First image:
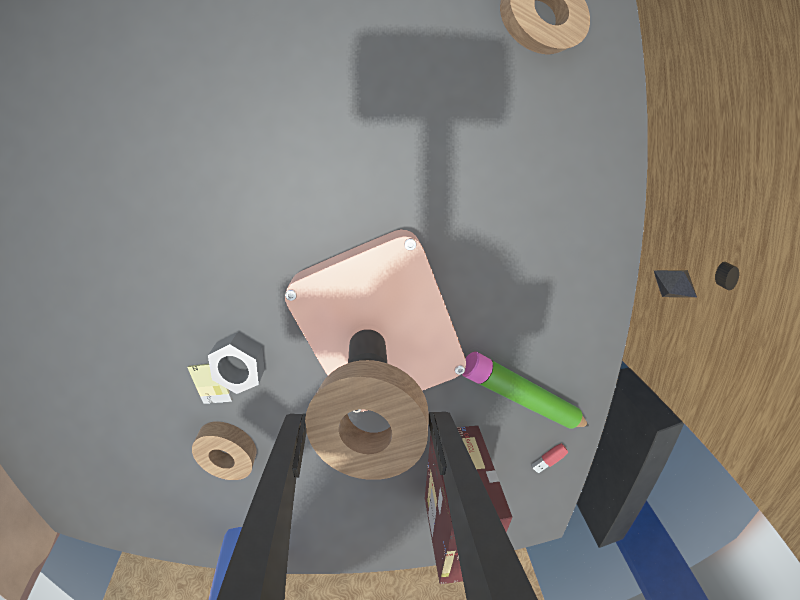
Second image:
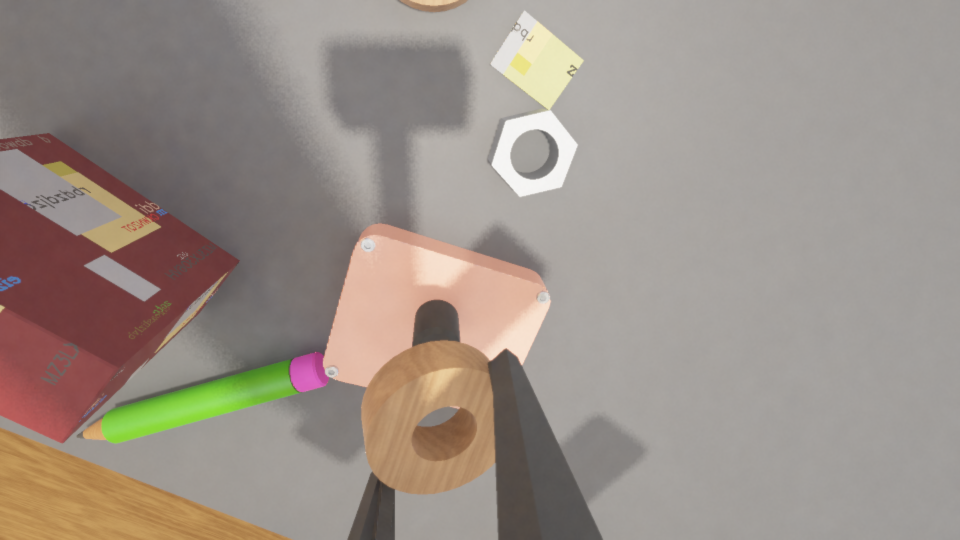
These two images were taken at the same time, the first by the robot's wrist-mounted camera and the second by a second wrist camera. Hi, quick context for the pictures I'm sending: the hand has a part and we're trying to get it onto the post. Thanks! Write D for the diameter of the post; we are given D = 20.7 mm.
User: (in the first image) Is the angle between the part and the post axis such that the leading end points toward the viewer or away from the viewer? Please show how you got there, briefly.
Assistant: If it were straight, the part would be seen about 40° from end-on
It's seen about 31° from end-on
Its tail end leans 40 - 31 = 9° toward the viewer, so its leading end points away from the viewer
Answer: Away

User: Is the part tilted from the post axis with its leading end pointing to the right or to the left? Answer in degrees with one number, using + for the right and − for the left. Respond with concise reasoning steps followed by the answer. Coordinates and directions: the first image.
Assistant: Leading end at (371, 412)
10 mm back along its center line: (367, 424)
If it were straight, that would be at (371, 427)
The difference has a component of 4.0 px to the left
At about 2.43 px/mm, that's 4.0 / 2.43 = 1.6 mm
Its tail end leans asin(1.6 / 10) = 9° that way, so its leading end points to the right
Answer: 9

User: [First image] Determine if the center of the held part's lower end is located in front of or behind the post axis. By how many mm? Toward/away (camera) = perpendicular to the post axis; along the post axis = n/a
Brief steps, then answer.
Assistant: The first image: leading end at (371, 412), post at (367, 372)
The second image: leading end at (433, 401), post at (436, 351)
Let g be the gap along the axis, d the offset away from the first image's camera, and s the offset to the right in the first image
s ≈ 1.1 mm
In the first image it looks 17.4 mm out along the axis: 0.56 g + 0.83 d = 17.4
In the second image it looks 17.4 mm out along the axis: 0.55 g - 0.54 d + 0.64 s = 17.4
Solving: g = 30.6 mm, d = 0.3 mm
Answer: Behind, 0.3 mm

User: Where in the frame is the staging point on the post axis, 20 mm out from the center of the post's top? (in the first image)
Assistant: (368, 396)

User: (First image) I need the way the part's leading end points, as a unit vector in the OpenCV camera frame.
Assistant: [0.08, -0.22, 0.97]

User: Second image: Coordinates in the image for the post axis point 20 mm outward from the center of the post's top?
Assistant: (436, 381)

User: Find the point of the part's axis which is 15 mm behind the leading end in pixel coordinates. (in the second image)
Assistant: (443, 430)

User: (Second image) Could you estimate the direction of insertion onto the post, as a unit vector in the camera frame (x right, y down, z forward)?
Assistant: [-0.08, -0.39, 0.92]

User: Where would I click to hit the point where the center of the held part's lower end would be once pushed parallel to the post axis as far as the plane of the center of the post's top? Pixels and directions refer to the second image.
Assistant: (434, 352)

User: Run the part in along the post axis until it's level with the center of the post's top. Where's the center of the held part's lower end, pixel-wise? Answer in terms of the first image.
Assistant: (370, 372)

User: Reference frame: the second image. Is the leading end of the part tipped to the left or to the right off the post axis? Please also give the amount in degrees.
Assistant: Left, 14 deg

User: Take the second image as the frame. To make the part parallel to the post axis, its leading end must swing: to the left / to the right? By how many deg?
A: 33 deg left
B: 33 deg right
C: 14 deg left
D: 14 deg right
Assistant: D
